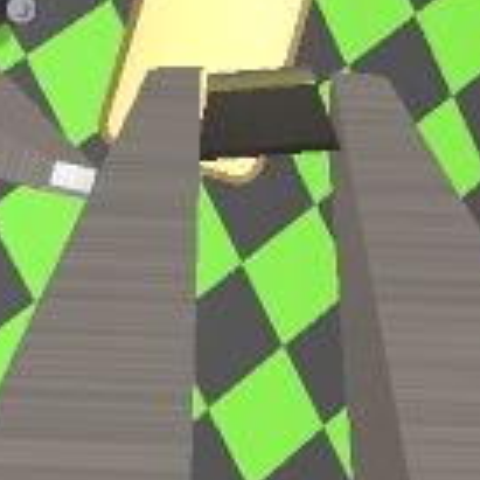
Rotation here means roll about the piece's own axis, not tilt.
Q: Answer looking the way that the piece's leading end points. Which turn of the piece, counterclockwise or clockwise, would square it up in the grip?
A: Clockwise

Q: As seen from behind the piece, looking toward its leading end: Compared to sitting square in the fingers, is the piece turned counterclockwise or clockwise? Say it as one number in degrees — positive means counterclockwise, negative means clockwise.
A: 7

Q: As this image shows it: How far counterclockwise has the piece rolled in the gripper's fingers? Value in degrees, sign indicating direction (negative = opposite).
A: 7
